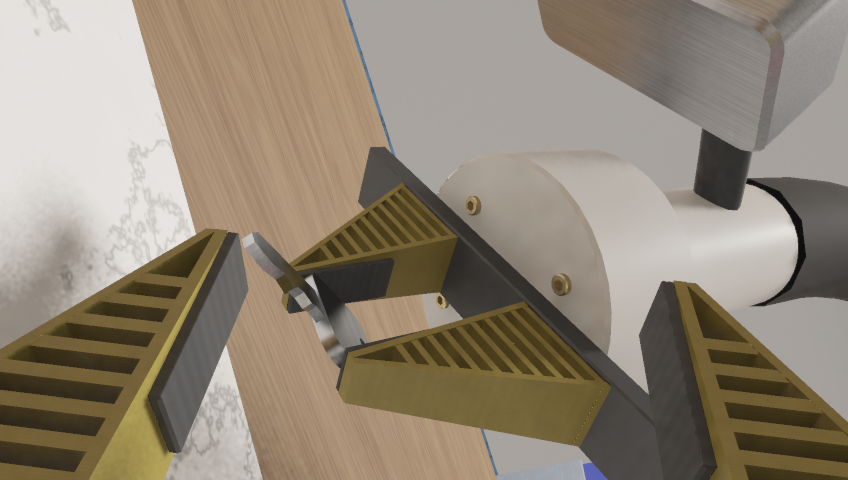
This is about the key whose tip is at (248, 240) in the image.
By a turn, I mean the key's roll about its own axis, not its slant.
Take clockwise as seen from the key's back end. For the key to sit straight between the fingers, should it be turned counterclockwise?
no
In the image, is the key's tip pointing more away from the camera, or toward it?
toward
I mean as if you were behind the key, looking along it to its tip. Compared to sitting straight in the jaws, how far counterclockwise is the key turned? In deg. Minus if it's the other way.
10
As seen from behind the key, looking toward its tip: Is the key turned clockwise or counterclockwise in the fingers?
counterclockwise
